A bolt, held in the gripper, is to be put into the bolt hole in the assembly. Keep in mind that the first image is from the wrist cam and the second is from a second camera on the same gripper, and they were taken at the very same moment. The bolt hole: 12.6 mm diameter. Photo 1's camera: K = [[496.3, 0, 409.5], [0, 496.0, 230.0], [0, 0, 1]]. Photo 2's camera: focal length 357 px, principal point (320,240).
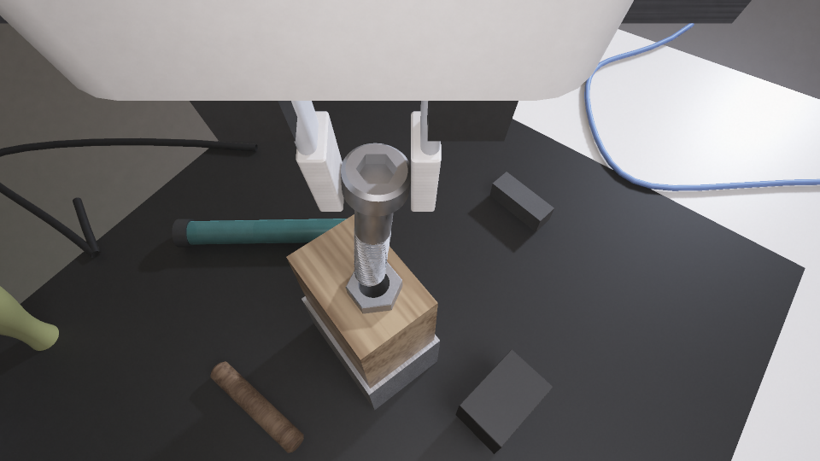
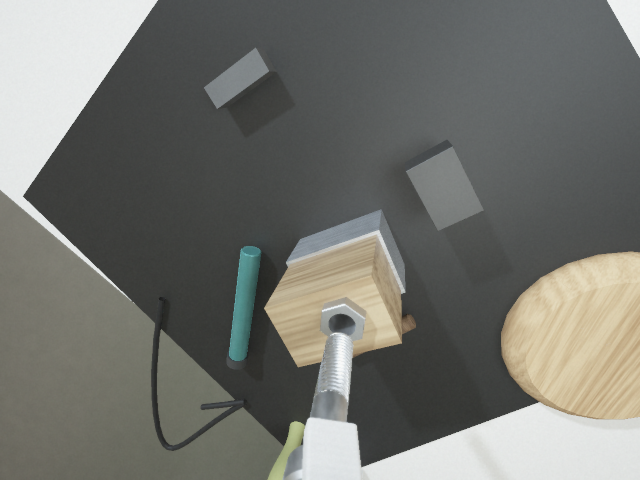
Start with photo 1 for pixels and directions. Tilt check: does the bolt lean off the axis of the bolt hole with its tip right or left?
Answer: left

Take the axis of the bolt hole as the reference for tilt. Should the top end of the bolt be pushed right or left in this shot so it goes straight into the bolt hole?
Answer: Left.

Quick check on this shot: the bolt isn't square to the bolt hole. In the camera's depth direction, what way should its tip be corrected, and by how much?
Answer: Toward the camera, 3°

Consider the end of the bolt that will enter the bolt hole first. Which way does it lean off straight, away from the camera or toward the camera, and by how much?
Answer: Away from the camera, 3°
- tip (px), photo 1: (369,272)
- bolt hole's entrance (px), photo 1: (373,283)
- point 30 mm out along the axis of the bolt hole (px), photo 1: (367,247)
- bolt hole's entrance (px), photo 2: (341,325)
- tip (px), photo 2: (339,343)
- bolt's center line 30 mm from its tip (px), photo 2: (331,394)
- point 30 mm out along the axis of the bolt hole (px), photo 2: (330,374)
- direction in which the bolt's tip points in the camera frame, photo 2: [0.14, -0.31, 0.94]
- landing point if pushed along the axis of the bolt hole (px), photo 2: (343,327)
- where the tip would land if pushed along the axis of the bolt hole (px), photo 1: (372,285)
